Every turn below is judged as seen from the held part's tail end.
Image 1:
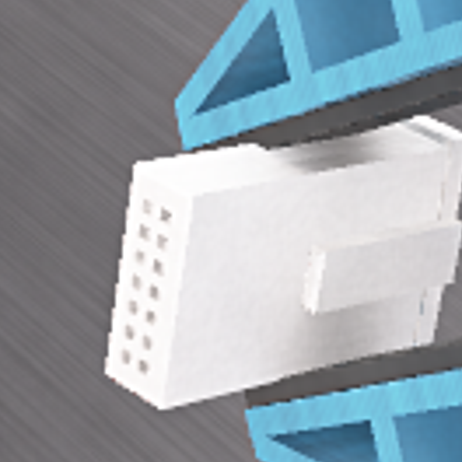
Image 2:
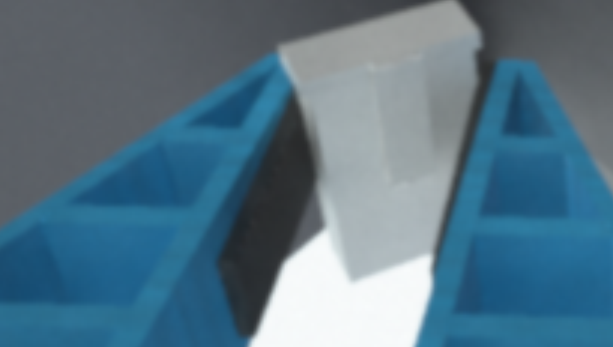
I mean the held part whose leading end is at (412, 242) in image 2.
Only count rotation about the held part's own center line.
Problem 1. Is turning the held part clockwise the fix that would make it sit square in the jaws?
yes
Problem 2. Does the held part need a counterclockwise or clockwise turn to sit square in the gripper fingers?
clockwise
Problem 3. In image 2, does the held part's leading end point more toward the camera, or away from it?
away
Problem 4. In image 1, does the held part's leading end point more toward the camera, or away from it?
toward
